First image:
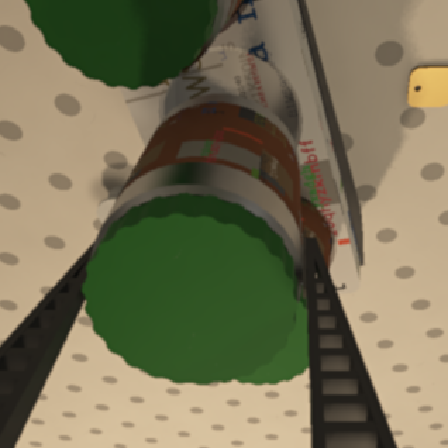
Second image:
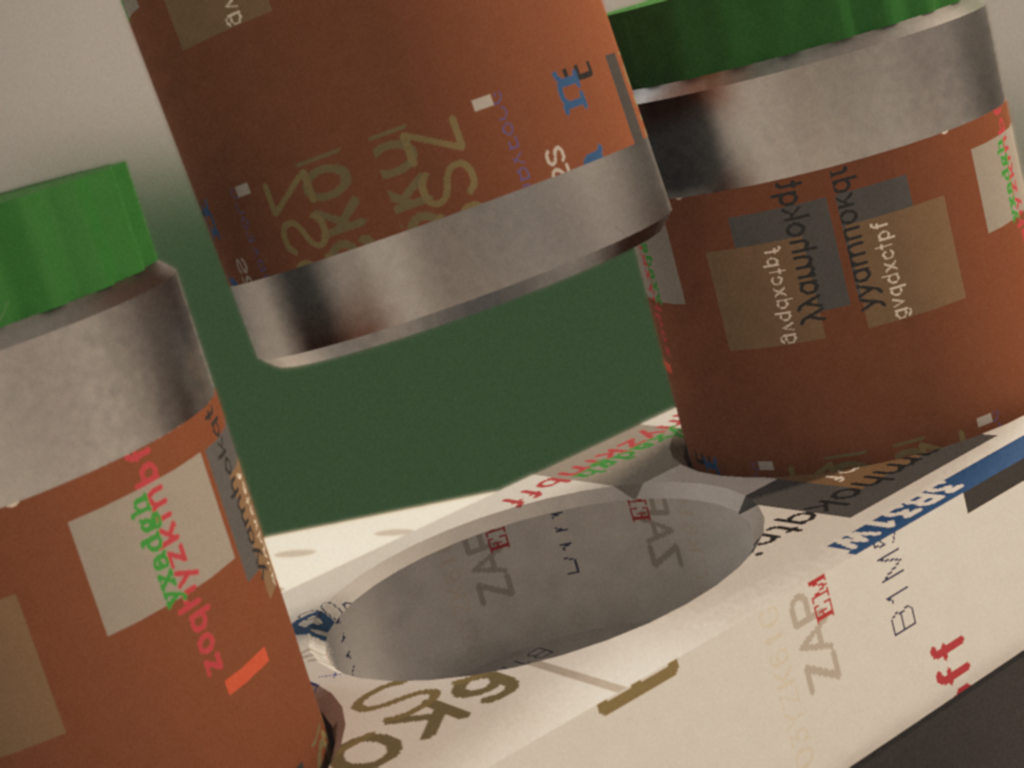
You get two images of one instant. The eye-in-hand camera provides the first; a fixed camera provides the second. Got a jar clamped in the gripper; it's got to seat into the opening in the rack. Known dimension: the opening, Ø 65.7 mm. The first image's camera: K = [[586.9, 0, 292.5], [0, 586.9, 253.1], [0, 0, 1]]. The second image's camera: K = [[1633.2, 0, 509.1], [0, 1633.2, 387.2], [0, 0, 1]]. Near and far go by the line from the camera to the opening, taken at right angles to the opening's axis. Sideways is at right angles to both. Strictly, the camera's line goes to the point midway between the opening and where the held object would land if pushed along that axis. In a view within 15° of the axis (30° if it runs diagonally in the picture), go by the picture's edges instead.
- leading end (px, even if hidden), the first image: (224, 166)
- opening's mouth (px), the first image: (230, 120)
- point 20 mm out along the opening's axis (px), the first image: (222, 137)
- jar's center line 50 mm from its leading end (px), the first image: (211, 224)
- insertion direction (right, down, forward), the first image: [0.08, -0.57, 0.82]
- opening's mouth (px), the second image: (533, 570)
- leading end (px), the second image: (468, 293)
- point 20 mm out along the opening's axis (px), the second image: (497, 445)
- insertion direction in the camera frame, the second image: [0.27, 0.94, 0.22]
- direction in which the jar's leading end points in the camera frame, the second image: [0.33, 0.93, 0.15]
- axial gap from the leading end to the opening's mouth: 41.8 mm
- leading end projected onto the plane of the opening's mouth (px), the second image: (543, 556)
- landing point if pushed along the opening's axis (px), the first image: (240, 127)
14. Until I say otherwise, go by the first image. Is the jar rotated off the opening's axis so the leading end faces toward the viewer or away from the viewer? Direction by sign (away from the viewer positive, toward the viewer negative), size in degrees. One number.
+4.4
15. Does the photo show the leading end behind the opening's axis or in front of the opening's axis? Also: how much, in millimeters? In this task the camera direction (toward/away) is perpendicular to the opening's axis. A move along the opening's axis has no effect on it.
behind, 1.1 mm
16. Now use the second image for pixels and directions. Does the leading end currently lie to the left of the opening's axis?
no
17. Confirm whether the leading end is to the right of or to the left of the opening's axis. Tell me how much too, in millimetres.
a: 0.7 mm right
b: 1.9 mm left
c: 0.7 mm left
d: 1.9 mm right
d
